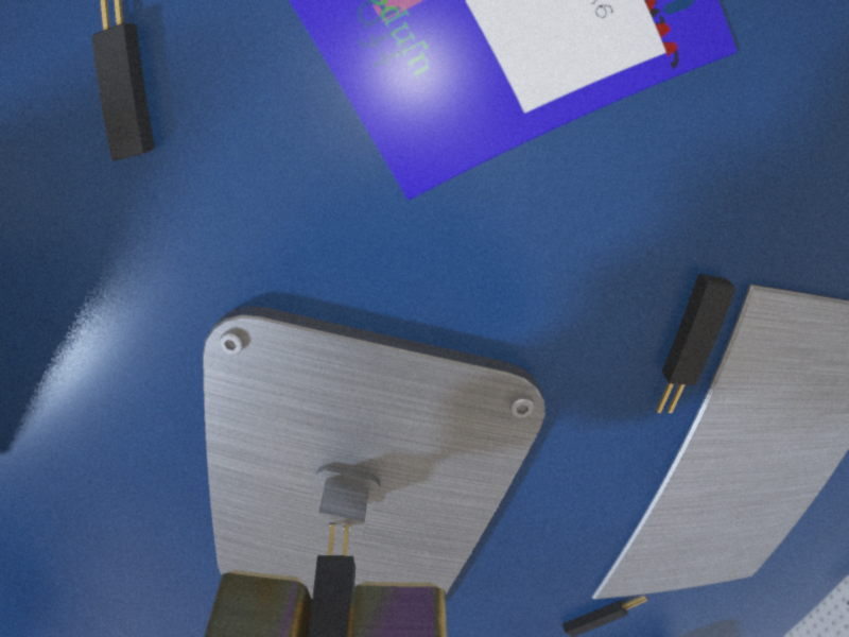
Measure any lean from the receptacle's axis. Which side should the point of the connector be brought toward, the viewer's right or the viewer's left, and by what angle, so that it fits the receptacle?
The viewer's right, 3°
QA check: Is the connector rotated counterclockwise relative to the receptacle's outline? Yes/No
Yes
